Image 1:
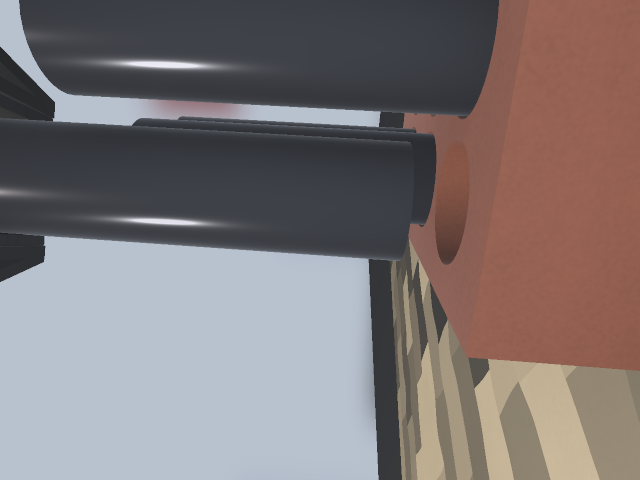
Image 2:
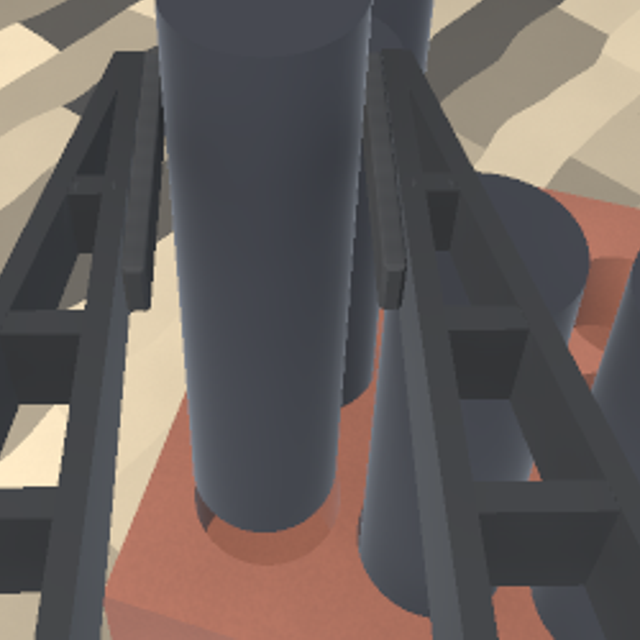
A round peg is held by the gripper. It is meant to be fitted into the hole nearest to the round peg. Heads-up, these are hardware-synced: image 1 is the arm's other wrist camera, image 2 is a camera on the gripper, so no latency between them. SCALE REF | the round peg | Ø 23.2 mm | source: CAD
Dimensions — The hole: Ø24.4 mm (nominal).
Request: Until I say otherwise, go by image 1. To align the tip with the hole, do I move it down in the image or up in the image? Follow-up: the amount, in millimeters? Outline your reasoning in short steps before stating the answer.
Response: Tip at x=402, y=202, hole at x=449, y=202
Gap along the axis ≈ 9.0 mm
Pushed straight in, it lands at x=449, y=205
Its miss has a component of 2.6 px down in the image
Scale that way ≈ 5.16 px/mm
Offset = 2.6 / 5.16 = 0.5 mm
So: up, 0.5 mm
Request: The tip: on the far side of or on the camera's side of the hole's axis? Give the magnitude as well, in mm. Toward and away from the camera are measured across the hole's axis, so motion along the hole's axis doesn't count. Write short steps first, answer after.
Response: Image 1: tip at x=402, y=202, hole at x=449, y=202
Image 2: tip at x=264, y=462, hole at x=267, y=491
Let g be the gap along the axis, d the offset away from image 1's camera, and s the offset downward in image 1
s ≈ 0.5 mm
In image 1 it looks 8.8 mm out along the axis: 0.97 g + 0.24 d = 8.8
In image 2 it looks 4.4 mm out along the axis: 0.47 g + 0.88 d + 0.09 s = 4.4
Solving: g = 9.0 mm, d = 0.1 mm
So: far side, 0.1 mm
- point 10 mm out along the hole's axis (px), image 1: x=398, y=199
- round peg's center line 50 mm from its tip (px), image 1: x=153, y=186
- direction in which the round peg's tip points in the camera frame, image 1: [1.00, 0.07, -0.05]
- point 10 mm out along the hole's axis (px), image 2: x=267, y=459
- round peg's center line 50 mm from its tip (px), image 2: x=264, y=264
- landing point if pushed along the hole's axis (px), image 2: x=264, y=490
